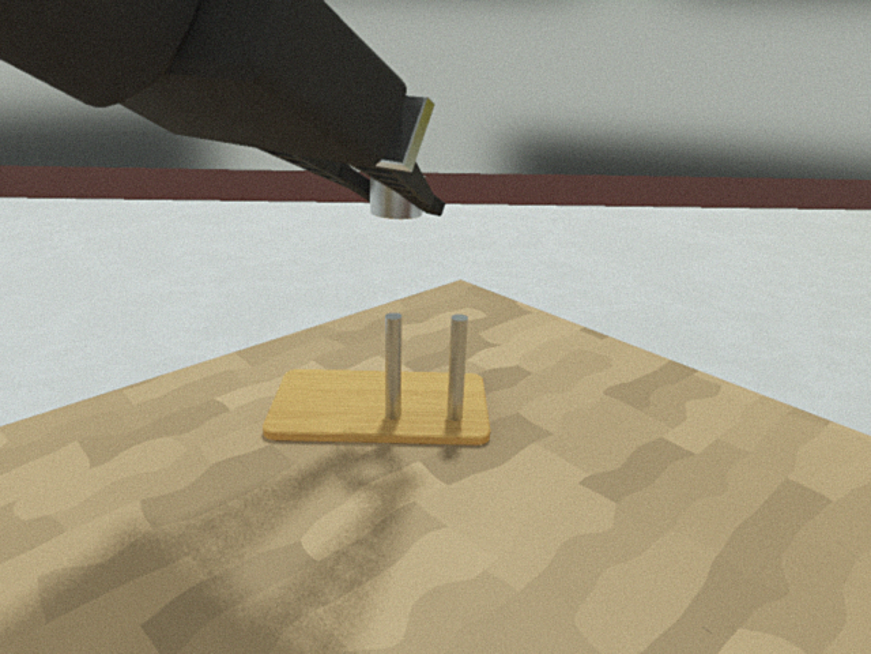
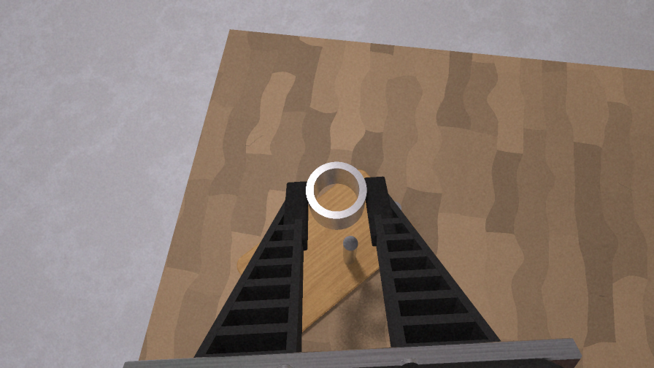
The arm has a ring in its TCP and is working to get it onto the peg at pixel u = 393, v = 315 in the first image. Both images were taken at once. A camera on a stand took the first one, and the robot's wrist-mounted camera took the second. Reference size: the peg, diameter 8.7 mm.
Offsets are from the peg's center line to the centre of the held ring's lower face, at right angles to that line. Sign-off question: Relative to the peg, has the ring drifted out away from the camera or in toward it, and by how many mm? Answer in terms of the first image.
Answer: Out away from the camera, 12.1 mm
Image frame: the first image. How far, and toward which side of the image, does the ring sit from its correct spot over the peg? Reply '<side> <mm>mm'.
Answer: right 1.3mm
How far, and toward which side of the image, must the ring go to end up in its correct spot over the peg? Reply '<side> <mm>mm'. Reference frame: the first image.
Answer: left 1.3mm
